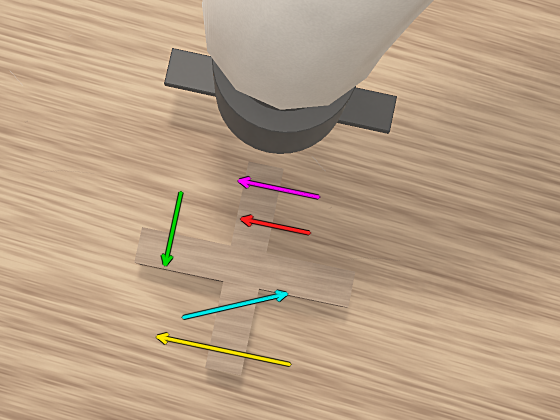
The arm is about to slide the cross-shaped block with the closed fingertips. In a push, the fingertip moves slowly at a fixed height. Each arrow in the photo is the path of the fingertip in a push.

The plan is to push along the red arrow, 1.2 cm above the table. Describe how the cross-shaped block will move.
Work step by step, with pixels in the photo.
The push goes from (308, 232) to (242, 219).
In the photo, it goes mostly left.
The center of mass is at (244, 268).
The push's line passes above the center of mass.
Pushing left, above the center of mass, turns it counterclockwise.
Answer: It slides, and turns counterclockwise by about 20° (seen from above).
